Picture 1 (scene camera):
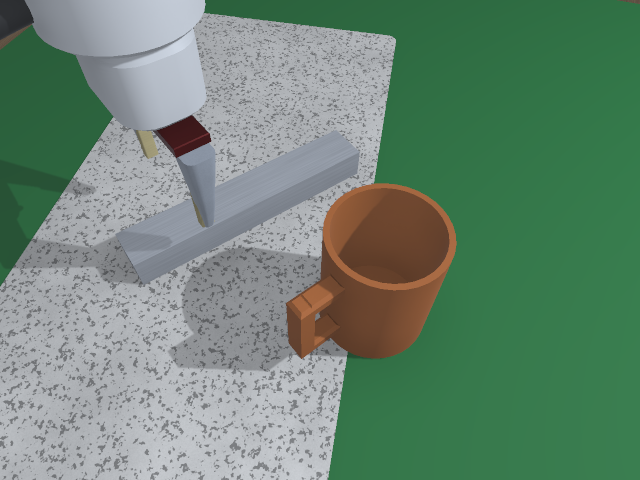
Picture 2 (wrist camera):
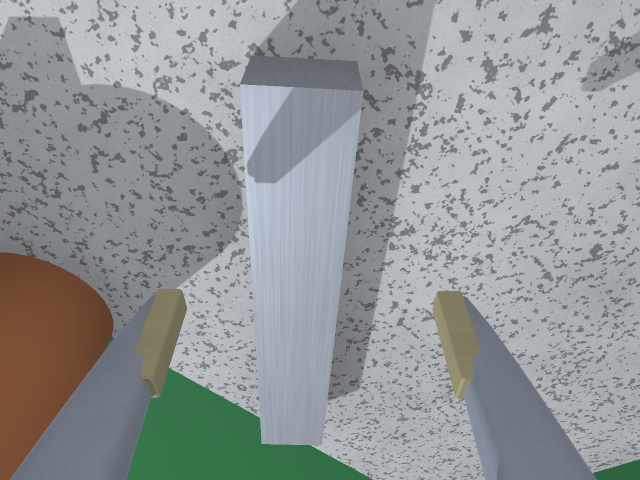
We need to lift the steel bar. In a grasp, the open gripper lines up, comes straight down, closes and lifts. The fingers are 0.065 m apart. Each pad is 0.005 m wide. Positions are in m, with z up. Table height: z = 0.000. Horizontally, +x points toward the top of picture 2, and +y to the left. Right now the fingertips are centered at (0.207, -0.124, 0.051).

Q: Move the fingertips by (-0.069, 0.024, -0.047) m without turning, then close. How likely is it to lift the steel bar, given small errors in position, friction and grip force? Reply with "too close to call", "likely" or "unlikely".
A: too close to call

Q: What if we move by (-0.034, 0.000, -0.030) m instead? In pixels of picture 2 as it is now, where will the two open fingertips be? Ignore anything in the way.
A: (223, 302) and (402, 303)
